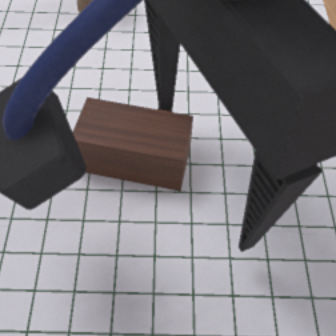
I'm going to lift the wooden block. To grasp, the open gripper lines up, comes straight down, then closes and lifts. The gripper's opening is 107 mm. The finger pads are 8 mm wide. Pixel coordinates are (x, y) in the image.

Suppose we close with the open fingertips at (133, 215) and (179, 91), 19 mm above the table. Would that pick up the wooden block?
Yes.
